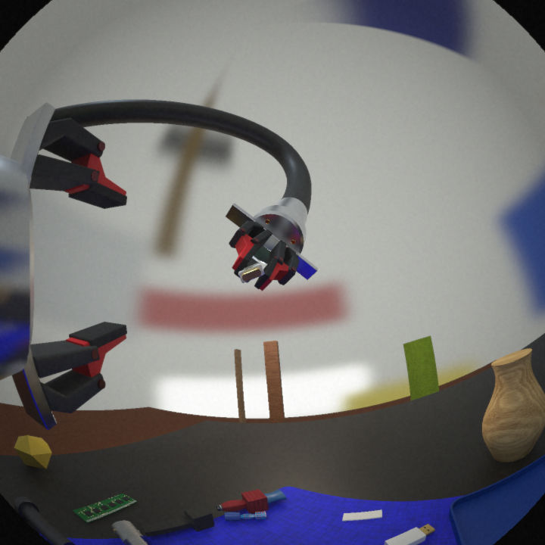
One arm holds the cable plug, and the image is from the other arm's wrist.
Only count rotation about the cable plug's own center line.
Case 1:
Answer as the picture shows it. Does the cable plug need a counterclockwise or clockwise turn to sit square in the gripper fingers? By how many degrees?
31° counterclockwise
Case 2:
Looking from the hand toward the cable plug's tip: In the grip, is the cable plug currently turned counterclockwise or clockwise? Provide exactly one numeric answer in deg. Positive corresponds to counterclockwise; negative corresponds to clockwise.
+31
